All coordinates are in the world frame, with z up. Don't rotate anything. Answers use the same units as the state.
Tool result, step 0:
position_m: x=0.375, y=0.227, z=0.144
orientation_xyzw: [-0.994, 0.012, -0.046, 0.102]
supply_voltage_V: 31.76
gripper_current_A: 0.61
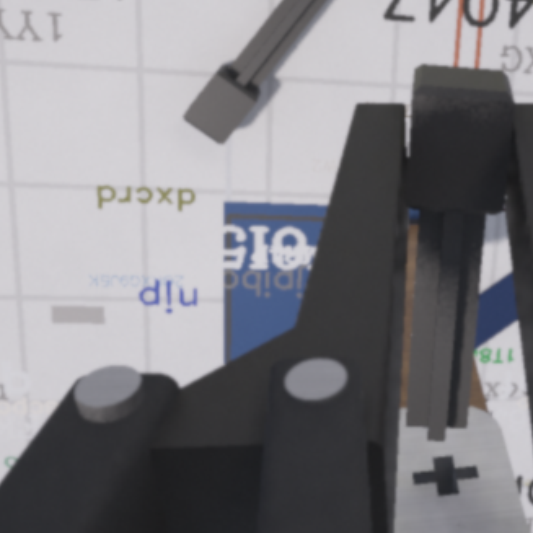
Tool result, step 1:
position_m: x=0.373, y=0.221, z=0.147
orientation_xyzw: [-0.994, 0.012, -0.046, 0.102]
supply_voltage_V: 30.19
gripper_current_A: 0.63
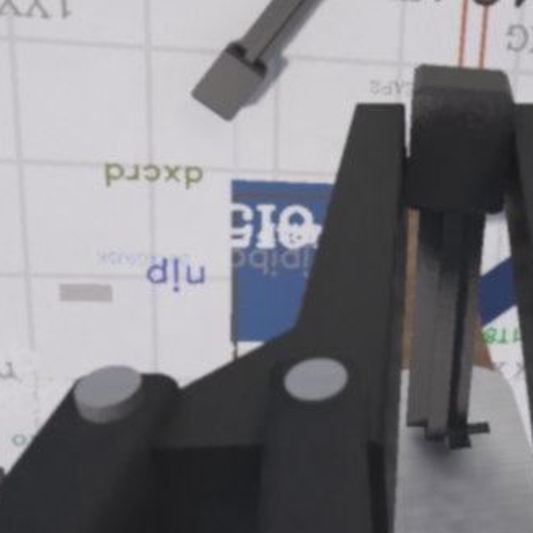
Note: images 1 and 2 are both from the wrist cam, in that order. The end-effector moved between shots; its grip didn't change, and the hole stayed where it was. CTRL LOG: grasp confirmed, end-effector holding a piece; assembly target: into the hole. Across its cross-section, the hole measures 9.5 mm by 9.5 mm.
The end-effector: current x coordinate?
0.373 m
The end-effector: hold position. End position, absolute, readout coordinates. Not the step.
x=0.373, y=0.221, z=0.147
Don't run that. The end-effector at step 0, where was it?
x=0.375, y=0.227, z=0.144
